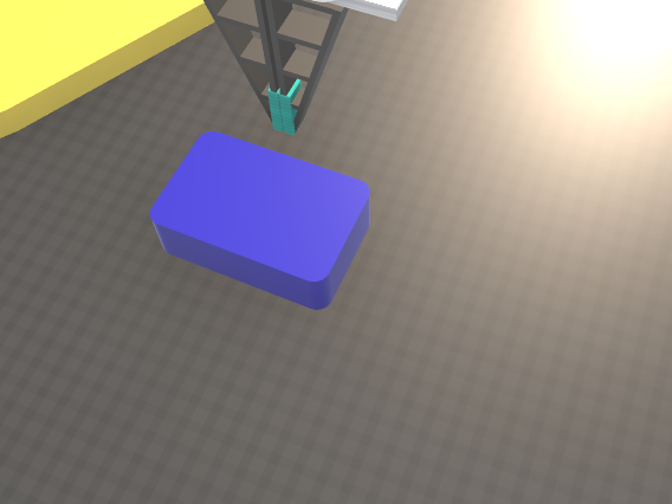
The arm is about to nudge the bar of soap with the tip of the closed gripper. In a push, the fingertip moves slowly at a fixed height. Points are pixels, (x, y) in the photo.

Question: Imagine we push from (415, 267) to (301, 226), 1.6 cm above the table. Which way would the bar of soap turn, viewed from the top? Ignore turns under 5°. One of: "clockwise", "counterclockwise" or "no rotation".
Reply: no rotation
